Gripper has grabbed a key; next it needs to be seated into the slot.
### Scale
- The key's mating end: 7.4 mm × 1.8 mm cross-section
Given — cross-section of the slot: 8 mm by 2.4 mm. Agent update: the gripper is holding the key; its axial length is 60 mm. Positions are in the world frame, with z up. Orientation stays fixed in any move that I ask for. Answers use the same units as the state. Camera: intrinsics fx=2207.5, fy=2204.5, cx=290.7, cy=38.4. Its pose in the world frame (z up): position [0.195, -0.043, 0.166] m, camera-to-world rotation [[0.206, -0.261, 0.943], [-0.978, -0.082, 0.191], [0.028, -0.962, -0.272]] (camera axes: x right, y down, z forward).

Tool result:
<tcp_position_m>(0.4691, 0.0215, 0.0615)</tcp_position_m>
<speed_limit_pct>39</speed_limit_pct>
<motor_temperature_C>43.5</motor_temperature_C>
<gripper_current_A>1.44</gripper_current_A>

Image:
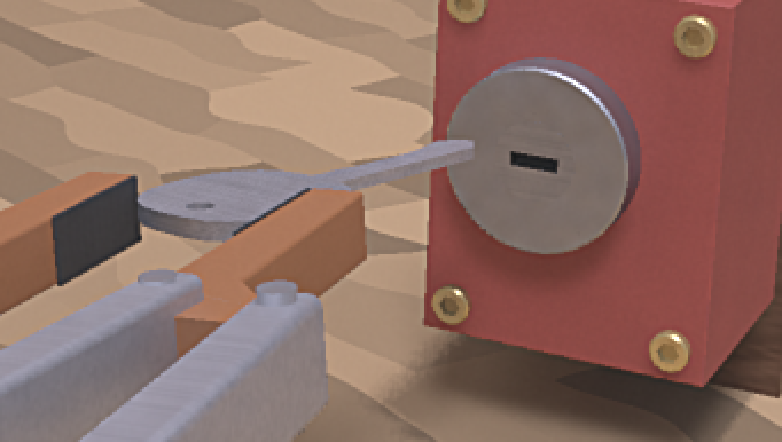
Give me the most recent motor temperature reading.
43.5 C
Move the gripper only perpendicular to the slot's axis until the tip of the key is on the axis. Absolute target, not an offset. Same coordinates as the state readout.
(0.4678, 0.0168, 0.0550)
